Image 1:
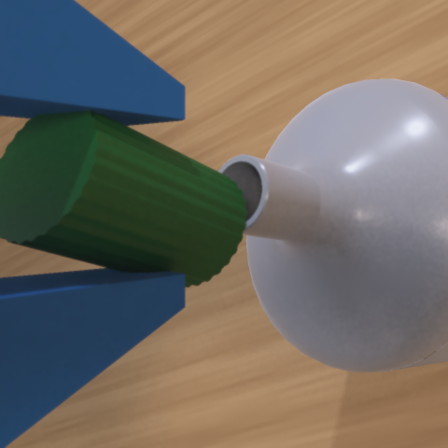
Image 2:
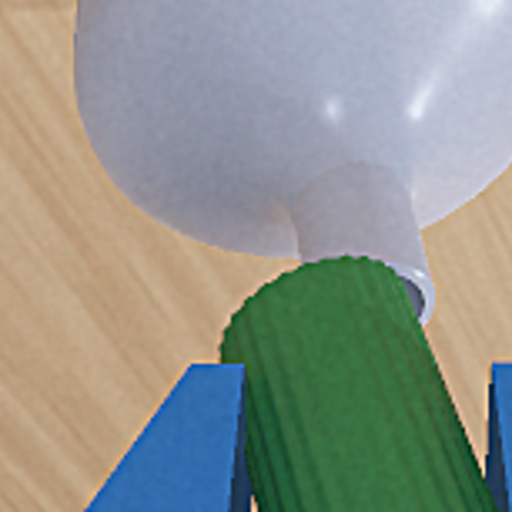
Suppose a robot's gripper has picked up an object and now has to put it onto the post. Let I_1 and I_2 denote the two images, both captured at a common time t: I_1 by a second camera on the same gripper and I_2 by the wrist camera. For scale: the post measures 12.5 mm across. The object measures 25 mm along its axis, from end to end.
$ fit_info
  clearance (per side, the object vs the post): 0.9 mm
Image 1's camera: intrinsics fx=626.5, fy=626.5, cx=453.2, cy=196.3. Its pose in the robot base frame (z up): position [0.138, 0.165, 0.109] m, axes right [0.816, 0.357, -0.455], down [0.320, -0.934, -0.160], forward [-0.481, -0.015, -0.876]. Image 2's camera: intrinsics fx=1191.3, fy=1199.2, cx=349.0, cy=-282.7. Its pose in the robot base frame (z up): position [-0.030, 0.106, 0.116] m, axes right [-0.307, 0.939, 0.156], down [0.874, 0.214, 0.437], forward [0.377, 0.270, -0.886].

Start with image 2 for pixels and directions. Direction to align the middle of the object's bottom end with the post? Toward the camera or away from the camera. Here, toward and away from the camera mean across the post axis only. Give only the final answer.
Away

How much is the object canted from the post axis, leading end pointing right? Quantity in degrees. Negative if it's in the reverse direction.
-9.3

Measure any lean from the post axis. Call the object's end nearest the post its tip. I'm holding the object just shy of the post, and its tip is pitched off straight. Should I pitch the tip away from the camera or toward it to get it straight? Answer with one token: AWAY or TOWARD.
AWAY

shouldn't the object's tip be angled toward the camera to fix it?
no
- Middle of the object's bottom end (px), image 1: (199, 228)
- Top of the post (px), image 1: (237, 193)
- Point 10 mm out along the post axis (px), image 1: (184, 181)
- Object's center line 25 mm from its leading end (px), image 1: (43, 170)
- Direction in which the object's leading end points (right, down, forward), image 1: [0.39, 0.32, 0.86]
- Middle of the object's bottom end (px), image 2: (314, 325)
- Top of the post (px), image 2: (372, 310)
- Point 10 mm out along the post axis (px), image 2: (392, 409)
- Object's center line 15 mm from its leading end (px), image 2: (368, 487)
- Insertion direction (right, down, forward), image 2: [-0.16, -0.44, 0.89]
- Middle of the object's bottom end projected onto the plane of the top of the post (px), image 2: (309, 294)
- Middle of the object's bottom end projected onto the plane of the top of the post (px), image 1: (216, 231)
